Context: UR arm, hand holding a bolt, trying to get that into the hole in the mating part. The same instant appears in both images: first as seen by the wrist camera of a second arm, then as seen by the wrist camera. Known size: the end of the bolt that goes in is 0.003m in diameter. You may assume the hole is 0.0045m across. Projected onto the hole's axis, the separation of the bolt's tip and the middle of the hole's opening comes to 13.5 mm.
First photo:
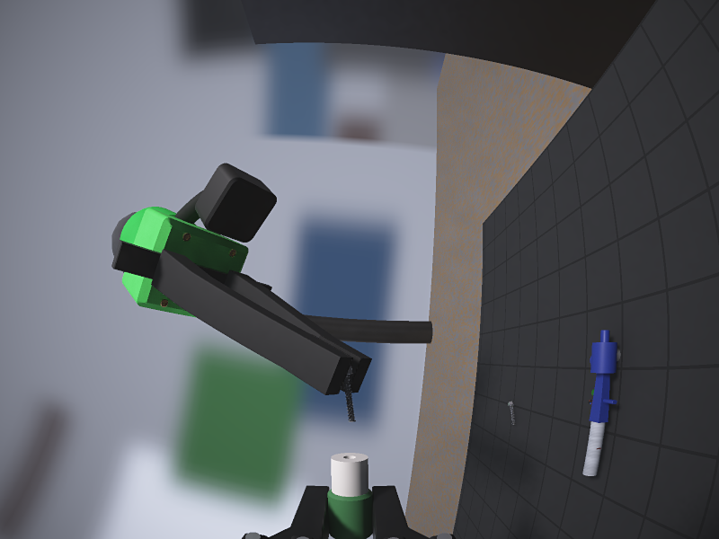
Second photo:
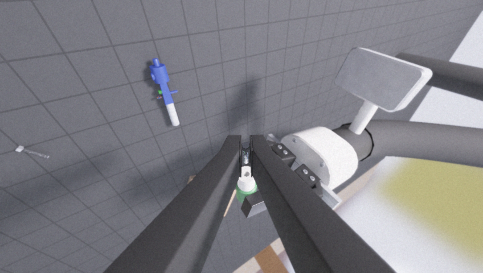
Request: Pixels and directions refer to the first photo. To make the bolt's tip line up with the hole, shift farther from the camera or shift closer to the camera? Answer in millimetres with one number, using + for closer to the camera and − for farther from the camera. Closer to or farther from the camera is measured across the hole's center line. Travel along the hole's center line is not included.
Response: -0.1
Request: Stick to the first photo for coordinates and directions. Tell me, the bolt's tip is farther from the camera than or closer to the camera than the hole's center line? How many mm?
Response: 0.1 mm closer
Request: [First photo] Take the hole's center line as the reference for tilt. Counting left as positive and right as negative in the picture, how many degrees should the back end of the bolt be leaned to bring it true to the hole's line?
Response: -6.3°
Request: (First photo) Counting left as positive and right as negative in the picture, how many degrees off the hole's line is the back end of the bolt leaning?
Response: 6.3°
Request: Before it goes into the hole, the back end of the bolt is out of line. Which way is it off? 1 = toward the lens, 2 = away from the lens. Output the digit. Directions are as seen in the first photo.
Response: 2
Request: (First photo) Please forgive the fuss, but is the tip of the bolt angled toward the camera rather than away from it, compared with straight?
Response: Yes
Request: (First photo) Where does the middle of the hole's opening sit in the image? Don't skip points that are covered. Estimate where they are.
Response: (349, 457)
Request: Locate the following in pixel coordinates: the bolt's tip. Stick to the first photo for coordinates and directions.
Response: (352, 421)
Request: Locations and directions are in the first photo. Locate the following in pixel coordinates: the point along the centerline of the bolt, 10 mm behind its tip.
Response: (348, 394)
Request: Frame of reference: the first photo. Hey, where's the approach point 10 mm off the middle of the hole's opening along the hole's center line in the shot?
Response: (349, 431)
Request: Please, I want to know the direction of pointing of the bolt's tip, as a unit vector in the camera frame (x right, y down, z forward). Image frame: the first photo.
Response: [0.12, 0.93, -0.35]
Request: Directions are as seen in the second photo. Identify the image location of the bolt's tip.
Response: (246, 161)
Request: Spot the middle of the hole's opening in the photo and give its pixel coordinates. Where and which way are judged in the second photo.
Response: (246, 174)
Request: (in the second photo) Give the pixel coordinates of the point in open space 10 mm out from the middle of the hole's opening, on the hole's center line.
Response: (246, 166)
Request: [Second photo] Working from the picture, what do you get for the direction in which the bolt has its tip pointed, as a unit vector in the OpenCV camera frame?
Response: [0.02, 0.58, 0.81]
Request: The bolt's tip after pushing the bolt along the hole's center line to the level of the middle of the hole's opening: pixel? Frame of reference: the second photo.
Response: (245, 172)
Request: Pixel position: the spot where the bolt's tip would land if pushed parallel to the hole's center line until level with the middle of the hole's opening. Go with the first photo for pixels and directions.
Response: (352, 457)
